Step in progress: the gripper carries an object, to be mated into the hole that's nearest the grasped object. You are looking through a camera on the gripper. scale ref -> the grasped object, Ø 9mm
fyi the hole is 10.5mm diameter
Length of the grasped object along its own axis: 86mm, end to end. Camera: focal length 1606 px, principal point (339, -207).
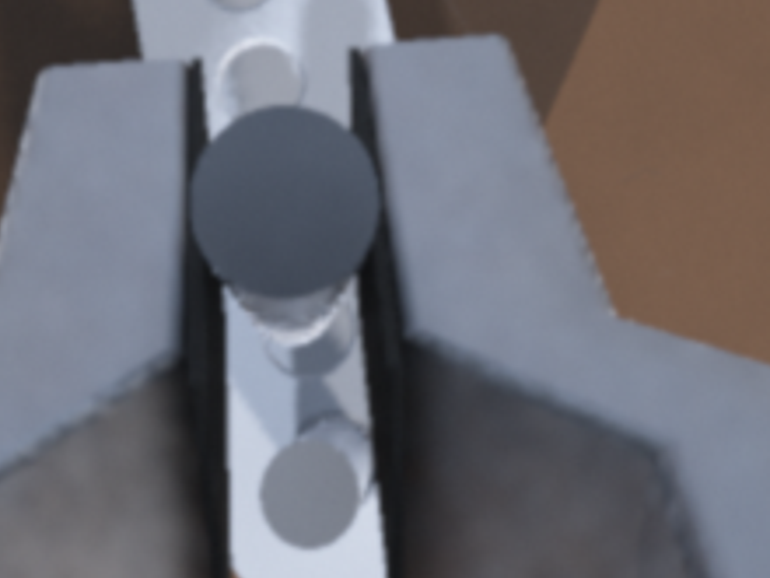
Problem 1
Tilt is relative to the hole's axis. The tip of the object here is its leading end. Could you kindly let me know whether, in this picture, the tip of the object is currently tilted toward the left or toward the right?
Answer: The tip is tilted toward the left.
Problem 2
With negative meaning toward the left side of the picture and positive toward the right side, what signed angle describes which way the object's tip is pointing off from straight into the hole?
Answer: -4°
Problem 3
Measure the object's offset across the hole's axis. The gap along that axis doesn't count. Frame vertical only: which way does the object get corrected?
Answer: Toward the bottom
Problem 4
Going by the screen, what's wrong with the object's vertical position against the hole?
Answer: It's high
